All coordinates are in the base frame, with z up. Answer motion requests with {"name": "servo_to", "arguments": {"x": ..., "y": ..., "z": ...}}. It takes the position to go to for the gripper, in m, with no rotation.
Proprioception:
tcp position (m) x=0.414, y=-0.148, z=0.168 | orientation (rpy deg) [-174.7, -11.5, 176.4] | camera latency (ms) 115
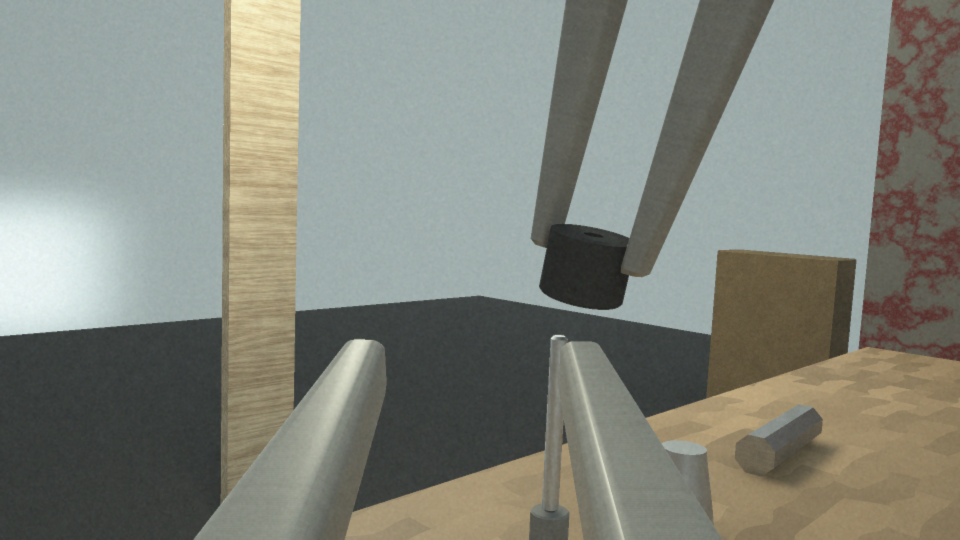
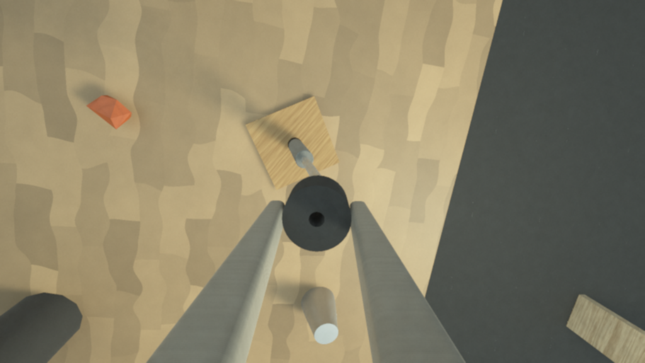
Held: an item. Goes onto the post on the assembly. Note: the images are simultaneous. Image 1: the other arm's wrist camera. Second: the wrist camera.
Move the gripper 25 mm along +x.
{"name": "servo_to", "arguments": {"x": 0.439, "y": -0.148, "z": 0.168}}
